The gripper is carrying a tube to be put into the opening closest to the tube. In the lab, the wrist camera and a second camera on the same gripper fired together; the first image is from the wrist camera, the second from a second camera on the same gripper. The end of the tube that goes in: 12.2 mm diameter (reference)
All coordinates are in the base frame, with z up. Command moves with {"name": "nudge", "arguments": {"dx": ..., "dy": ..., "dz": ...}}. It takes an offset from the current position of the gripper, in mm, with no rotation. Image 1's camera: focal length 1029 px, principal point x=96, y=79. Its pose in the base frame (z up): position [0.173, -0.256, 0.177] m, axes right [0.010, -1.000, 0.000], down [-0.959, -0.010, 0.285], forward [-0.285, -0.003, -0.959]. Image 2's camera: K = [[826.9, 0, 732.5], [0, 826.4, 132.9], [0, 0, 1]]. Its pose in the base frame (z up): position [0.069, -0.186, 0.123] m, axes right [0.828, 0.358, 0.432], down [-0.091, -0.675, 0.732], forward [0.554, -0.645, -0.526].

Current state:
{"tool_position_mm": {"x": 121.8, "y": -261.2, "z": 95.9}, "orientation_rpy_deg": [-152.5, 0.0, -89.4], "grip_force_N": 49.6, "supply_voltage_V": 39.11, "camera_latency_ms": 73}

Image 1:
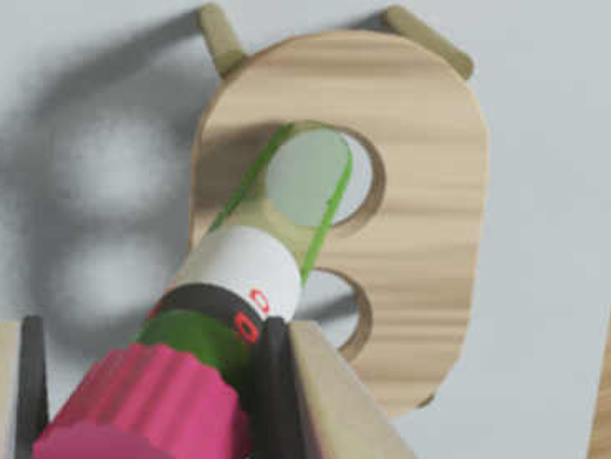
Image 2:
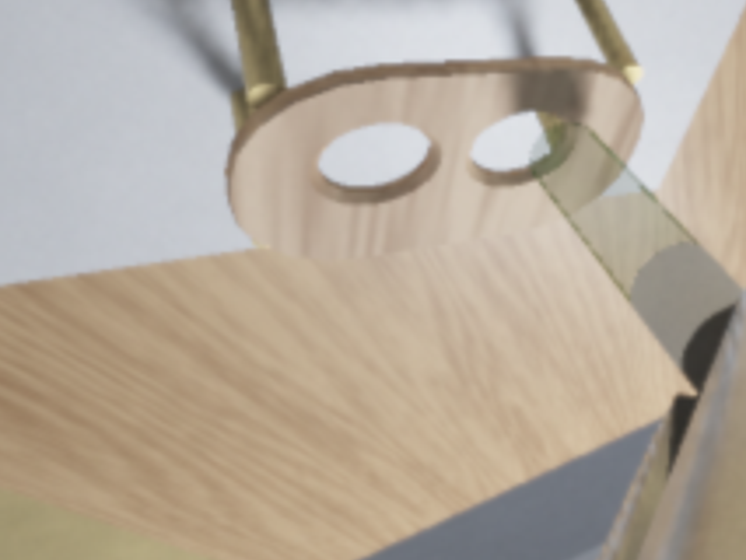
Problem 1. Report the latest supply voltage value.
39.11 V
